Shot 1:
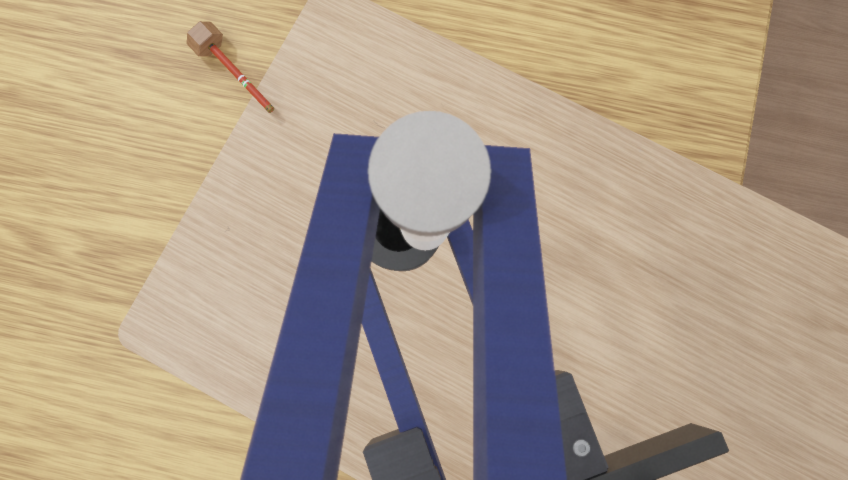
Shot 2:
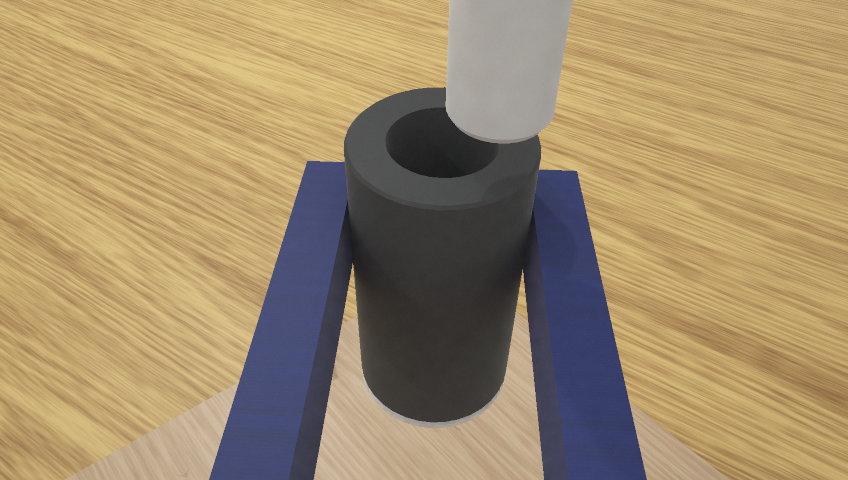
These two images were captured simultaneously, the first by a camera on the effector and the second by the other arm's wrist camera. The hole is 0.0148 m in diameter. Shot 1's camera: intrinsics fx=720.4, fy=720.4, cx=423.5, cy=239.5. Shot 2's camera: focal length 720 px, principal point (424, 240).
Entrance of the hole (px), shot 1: (398, 225)
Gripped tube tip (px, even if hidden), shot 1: (425, 226)
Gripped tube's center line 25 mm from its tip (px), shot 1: (425, 219)
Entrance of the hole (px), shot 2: (442, 140)
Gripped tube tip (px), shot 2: (499, 113)
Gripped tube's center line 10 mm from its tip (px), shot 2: (506, 37)
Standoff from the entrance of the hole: 6.8 mm
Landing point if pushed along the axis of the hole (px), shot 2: (494, 158)
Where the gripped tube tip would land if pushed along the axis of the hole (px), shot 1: (424, 228)

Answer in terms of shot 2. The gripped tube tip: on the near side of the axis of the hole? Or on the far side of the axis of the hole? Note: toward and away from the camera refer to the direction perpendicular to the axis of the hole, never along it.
Near side

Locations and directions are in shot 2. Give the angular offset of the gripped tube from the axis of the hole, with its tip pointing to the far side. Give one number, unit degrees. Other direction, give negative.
0

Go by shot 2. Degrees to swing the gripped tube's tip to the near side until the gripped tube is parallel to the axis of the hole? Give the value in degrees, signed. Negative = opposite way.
0

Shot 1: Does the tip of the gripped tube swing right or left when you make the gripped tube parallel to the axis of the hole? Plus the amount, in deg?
0°
